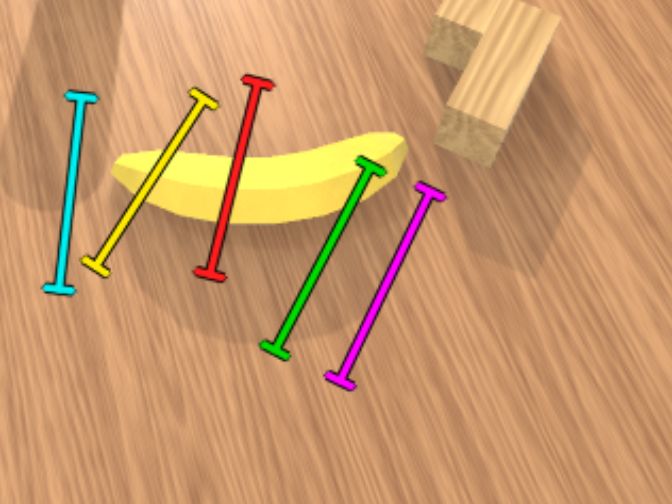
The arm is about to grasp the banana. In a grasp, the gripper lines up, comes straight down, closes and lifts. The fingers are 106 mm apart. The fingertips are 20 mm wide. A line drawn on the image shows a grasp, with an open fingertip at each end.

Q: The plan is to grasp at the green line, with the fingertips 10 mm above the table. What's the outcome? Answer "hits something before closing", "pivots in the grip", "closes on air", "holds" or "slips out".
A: hits something before closing
